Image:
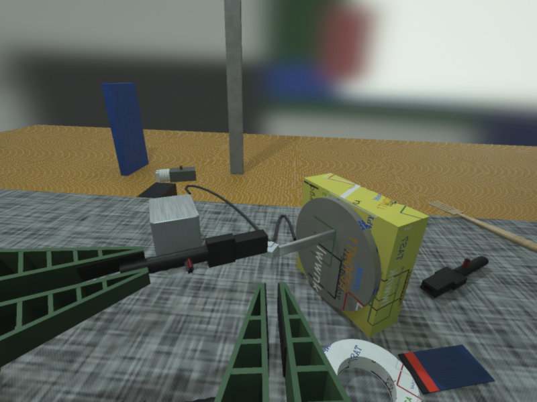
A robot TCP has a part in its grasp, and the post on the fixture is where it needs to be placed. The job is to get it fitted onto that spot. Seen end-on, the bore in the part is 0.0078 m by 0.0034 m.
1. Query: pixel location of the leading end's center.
(265, 240)

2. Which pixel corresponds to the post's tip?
(278, 251)

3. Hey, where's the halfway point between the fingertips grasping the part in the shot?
(146, 265)

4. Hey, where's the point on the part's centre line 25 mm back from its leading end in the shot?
(227, 248)

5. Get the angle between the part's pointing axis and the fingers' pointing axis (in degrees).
5

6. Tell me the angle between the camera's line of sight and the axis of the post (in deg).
64

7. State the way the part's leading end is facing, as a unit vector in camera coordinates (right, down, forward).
[0.91, -0.15, 0.38]

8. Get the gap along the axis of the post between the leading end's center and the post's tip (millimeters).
2

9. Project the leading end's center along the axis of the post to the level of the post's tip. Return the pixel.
(268, 239)

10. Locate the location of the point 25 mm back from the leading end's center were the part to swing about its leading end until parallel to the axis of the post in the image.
(228, 251)

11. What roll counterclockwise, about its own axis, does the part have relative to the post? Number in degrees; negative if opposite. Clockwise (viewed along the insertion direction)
-1

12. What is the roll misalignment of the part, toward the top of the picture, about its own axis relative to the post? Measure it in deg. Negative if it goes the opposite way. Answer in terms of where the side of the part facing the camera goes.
-1

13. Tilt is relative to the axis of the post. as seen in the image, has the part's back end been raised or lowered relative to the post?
it's been raised.

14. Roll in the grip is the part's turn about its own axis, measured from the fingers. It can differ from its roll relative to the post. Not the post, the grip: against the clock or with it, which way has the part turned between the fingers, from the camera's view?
against

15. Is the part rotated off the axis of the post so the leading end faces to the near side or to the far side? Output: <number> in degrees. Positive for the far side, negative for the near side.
-4

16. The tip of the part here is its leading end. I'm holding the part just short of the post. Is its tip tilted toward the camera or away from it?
Toward the camera.

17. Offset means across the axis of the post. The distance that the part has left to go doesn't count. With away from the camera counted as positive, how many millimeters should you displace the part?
-10 mm
